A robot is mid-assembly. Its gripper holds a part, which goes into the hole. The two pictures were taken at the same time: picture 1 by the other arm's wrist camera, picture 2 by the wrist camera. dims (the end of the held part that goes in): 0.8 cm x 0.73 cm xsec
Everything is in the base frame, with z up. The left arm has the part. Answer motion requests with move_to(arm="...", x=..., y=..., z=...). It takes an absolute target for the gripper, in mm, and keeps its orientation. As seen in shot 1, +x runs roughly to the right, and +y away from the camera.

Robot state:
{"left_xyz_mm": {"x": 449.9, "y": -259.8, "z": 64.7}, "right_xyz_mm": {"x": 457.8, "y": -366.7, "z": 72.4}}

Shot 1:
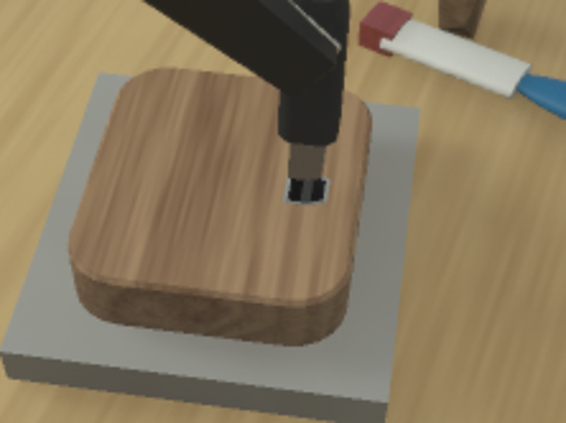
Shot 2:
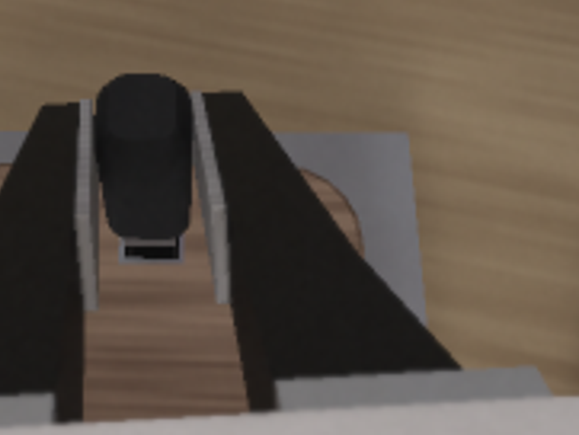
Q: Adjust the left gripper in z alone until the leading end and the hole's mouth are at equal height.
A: move_to(arm="left", x=449.9, y=-259.8, z=58.4)

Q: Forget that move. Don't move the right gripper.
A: move_to(arm="right", x=457.8, y=-366.7, z=72.4)
